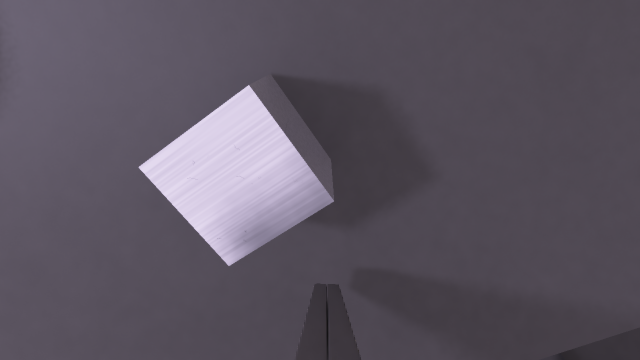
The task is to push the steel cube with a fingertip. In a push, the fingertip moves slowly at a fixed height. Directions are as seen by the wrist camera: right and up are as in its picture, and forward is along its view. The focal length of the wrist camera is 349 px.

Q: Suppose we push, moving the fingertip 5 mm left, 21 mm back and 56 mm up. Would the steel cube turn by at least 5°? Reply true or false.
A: true

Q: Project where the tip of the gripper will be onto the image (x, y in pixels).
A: (313, 153)

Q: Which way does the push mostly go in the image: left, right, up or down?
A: up

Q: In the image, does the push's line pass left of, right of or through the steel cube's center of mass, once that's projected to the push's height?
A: Right of it
